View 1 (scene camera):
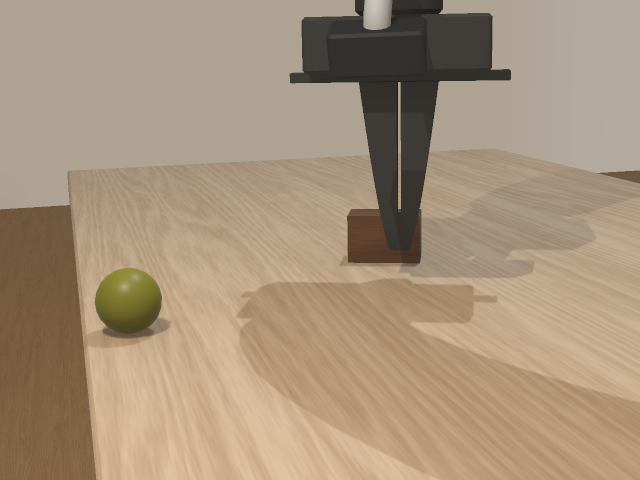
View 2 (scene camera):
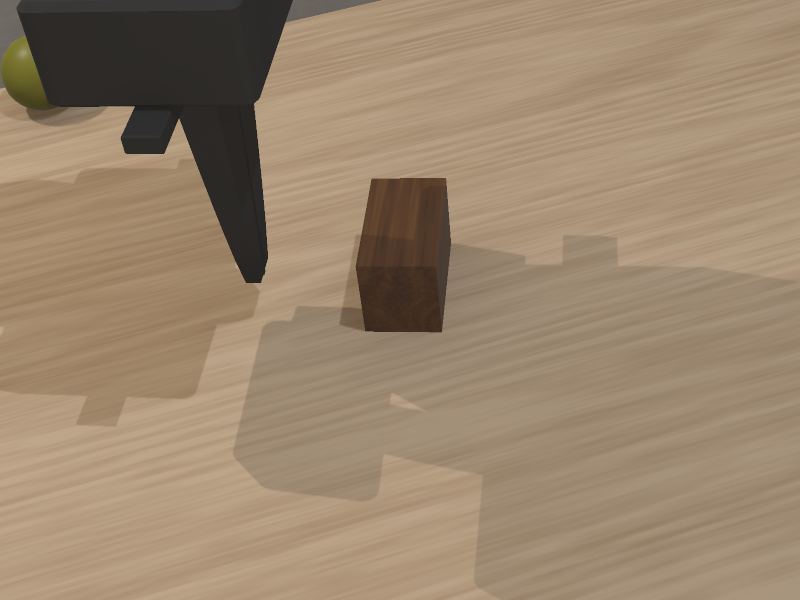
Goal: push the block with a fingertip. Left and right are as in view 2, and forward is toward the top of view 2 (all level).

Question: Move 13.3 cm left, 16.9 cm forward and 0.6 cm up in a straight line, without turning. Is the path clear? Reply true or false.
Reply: false
